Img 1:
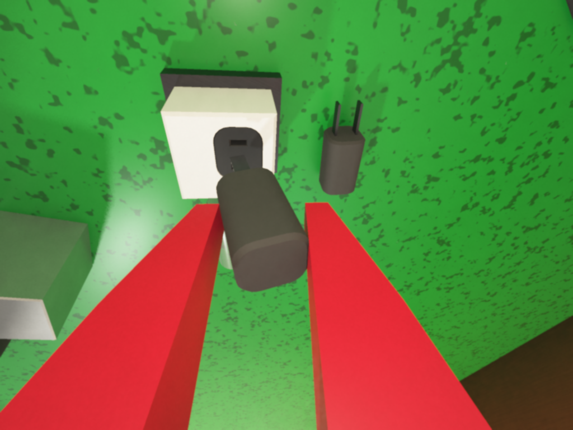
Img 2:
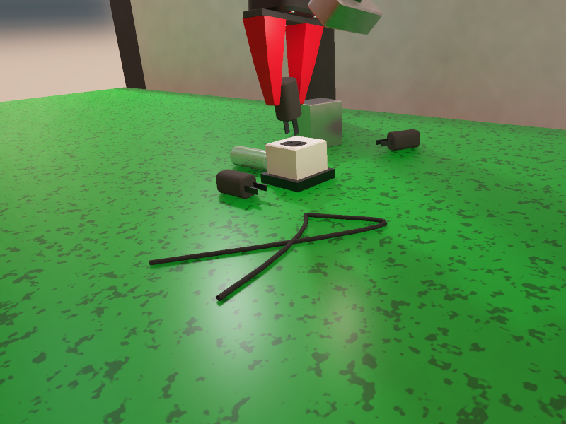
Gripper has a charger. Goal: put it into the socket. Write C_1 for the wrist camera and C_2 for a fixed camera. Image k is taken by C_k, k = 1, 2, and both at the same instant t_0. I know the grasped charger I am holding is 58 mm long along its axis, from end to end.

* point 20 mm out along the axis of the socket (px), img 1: [238, 179]
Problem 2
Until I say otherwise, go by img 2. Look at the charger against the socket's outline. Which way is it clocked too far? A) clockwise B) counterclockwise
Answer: B
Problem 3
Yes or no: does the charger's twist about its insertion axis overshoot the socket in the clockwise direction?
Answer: No
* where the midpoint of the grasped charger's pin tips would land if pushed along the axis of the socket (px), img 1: [239, 157]
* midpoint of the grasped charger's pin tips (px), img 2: [292, 134]
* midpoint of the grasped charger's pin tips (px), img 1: [239, 169]
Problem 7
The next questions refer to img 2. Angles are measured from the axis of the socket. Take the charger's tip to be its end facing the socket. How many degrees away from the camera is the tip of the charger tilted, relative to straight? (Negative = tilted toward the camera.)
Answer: 9°
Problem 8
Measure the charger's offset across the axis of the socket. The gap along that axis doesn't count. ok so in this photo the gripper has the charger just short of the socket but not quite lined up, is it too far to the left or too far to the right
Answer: too far to the left
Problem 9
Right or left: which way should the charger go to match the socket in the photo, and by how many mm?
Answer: Right, 0.9 mm
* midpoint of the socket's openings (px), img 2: [293, 143]
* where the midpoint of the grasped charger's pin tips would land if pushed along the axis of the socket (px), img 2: [292, 143]
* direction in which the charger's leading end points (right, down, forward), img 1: [-0.31, -0.62, 0.72]
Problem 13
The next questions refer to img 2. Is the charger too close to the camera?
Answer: No.
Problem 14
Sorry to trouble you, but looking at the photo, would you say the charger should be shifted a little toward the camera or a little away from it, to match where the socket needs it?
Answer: toward
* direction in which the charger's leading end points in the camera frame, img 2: [0.16, 0.85, 0.50]
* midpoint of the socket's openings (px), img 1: [239, 155]
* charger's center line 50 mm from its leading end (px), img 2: [284, 87]
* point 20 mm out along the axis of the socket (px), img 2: [292, 124]
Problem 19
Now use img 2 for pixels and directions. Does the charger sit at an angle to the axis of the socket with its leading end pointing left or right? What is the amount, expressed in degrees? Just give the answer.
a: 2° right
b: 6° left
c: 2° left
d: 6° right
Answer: d
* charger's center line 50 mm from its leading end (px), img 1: [267, 248]
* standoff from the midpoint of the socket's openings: 10.2 mm
